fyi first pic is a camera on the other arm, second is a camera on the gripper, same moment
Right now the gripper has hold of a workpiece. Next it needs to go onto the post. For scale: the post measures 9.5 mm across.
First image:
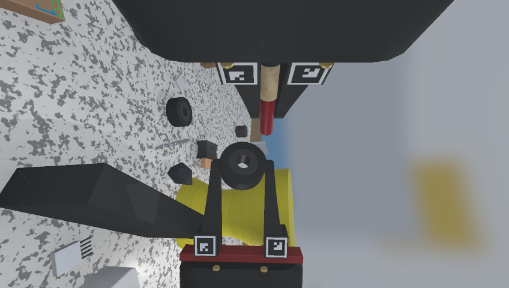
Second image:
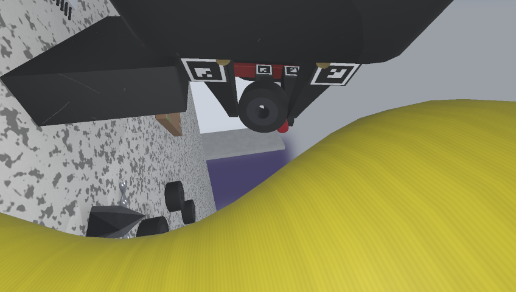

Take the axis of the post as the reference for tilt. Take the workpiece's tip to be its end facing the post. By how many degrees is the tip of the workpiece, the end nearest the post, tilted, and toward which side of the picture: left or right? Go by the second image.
9° to the right
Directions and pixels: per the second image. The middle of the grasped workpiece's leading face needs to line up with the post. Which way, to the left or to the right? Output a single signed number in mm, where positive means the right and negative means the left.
10
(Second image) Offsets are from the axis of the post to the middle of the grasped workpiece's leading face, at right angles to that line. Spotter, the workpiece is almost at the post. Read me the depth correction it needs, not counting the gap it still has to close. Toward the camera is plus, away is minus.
-27 mm
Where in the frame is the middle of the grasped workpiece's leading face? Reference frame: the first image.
[243, 161]
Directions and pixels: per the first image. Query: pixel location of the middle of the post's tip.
[266, 131]
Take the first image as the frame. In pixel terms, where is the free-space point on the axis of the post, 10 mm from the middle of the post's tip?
[265, 139]
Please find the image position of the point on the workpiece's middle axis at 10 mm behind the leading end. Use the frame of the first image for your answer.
[242, 167]
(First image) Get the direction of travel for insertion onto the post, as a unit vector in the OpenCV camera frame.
[0.00, -0.56, -0.83]
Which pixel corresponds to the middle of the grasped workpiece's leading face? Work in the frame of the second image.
[264, 102]
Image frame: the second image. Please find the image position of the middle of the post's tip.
[283, 129]
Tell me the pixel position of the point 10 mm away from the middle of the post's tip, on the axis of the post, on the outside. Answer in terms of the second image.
[284, 136]
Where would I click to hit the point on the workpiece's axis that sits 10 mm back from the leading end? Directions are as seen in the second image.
[262, 109]
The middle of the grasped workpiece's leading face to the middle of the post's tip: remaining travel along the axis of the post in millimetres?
4 mm
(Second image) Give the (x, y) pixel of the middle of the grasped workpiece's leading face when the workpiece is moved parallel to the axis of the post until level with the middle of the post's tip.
[264, 100]
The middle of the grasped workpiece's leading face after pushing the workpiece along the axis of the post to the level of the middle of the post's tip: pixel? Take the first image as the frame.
[243, 158]
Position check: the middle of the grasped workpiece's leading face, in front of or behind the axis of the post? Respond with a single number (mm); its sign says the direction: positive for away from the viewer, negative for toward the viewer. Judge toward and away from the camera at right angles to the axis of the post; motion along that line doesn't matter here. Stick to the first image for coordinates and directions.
-23
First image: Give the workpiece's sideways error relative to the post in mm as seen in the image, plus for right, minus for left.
-17 mm
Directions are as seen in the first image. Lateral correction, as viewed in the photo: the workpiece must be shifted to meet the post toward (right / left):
Right
